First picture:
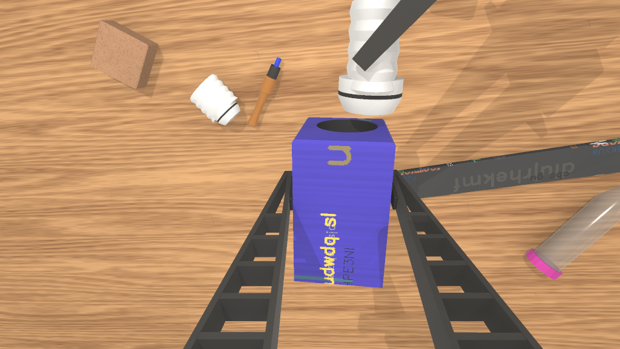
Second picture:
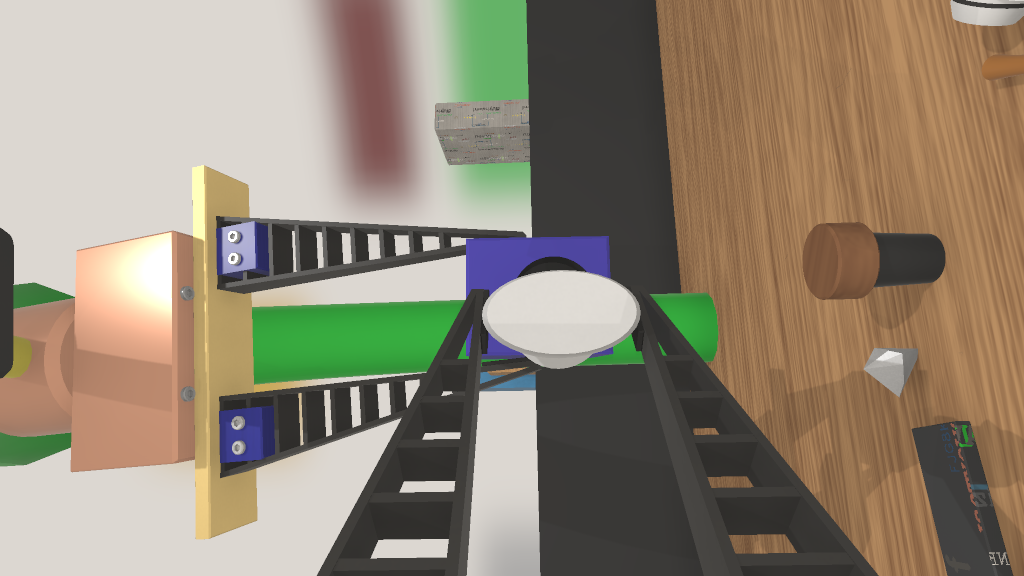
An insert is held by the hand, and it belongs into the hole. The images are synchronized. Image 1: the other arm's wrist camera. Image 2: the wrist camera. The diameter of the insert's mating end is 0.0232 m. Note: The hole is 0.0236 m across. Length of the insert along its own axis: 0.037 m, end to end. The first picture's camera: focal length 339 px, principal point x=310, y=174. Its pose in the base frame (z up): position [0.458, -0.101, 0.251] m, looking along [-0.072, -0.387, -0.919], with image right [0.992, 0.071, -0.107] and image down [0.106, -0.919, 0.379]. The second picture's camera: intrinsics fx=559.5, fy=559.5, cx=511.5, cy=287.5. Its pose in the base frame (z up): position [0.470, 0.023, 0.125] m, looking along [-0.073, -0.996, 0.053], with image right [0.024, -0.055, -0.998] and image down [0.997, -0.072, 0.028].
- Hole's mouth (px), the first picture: x=346, y=125
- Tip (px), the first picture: x=368, y=110
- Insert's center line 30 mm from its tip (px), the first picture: x=375, y=23
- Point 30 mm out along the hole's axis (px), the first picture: x=350, y=42
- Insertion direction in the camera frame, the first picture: [0.00, 0.94, 0.35]
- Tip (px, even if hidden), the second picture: x=555, y=323
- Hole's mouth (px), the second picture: x=554, y=297
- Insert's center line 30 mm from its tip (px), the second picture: x=560, y=314
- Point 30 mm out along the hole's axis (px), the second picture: x=561, y=280
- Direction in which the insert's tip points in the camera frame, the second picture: [0.05, 0.13, 0.99]
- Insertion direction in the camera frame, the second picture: [0.02, 0.14, 0.99]
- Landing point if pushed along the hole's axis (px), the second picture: x=554, y=325
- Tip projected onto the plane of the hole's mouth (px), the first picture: x=367, y=126
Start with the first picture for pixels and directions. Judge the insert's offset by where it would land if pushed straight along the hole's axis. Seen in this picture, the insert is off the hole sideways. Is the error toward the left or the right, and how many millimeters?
Toward the right, 7.8 mm
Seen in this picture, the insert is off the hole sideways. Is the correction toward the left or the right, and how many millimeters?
Toward the left, 7.8 mm
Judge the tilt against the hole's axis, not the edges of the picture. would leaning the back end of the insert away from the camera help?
yes
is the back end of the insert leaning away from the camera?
no
